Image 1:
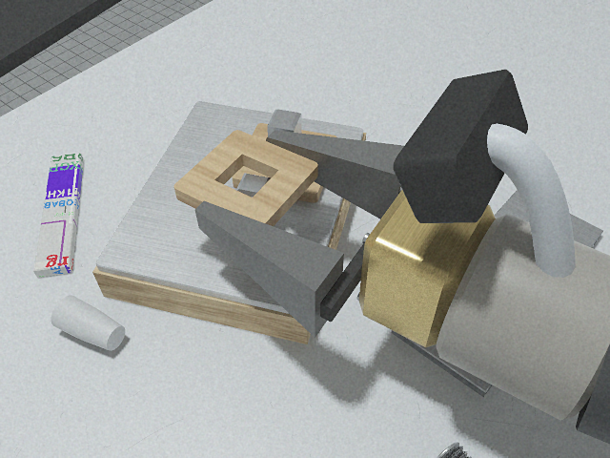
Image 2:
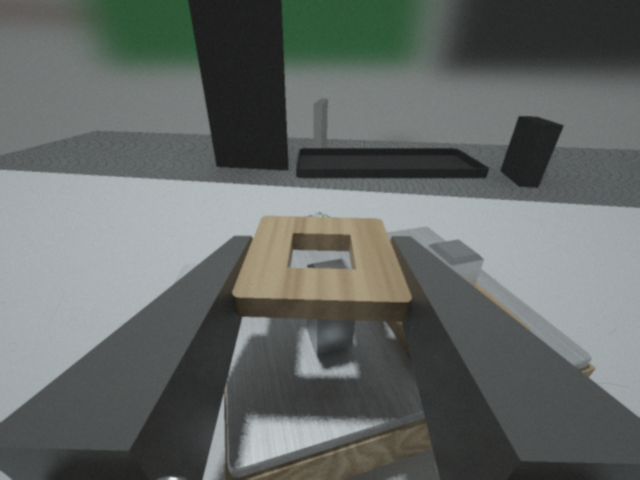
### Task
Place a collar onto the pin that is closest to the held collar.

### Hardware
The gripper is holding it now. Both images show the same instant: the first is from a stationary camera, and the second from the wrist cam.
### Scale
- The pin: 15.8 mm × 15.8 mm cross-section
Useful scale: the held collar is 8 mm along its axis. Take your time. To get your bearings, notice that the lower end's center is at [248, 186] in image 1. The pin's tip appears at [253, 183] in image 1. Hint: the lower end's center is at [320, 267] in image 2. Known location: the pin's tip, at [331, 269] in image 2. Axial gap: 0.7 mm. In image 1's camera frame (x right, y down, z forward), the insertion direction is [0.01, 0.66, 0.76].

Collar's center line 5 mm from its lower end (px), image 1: [247, 179]
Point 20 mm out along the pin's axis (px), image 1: [250, 153]
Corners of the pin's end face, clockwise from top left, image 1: [246, 173], [268, 177], [261, 193], [238, 188]
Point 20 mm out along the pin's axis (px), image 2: [333, 222]
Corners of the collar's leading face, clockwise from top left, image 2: [263, 231], [379, 234], [408, 322], [233, 317]
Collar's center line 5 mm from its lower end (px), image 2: [321, 256]
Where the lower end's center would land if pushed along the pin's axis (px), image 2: [320, 268]
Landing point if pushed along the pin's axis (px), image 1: [248, 187]
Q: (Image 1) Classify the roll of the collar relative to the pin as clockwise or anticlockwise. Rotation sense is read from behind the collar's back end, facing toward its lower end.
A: Clockwise
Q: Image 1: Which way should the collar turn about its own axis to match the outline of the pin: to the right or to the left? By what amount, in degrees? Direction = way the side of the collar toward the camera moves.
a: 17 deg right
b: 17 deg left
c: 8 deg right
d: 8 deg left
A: a
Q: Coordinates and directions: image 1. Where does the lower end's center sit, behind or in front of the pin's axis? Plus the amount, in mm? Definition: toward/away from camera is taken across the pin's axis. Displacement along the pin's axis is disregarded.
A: 2.9 mm in front
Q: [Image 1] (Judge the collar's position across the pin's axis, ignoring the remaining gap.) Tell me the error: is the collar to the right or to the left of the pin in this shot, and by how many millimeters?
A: To the left, 2.9 millimeters
